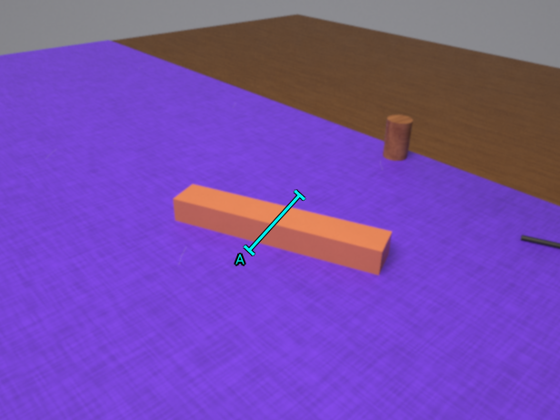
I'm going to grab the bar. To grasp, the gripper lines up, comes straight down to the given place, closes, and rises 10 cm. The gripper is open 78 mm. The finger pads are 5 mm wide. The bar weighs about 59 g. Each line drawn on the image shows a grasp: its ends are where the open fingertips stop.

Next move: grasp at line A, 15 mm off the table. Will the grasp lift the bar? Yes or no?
Yes
